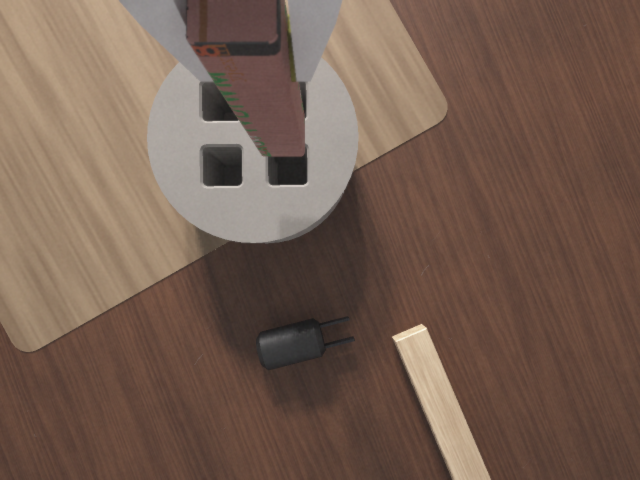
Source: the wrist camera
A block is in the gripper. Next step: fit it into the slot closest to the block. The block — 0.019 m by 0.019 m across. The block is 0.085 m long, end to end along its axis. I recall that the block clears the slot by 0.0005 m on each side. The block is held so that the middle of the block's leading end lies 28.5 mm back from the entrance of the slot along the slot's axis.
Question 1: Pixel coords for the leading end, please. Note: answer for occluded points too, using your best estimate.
(282, 135)
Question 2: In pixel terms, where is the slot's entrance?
(287, 165)
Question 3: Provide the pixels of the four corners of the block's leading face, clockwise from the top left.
(261, 113), (304, 113), (304, 156), (260, 156)
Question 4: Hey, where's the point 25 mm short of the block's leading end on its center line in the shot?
(274, 112)
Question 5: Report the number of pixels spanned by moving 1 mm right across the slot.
2.0
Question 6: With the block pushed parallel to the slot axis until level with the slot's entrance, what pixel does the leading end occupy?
(288, 151)
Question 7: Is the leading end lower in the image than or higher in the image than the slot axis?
higher
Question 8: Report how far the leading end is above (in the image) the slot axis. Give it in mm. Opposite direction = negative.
6.8
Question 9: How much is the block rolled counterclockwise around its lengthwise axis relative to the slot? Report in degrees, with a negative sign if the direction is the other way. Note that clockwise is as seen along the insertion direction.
-1
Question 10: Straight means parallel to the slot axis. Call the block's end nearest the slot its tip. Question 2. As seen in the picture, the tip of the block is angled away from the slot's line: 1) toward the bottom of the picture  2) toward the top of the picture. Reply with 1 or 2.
1
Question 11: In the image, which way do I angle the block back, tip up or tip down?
Tip up
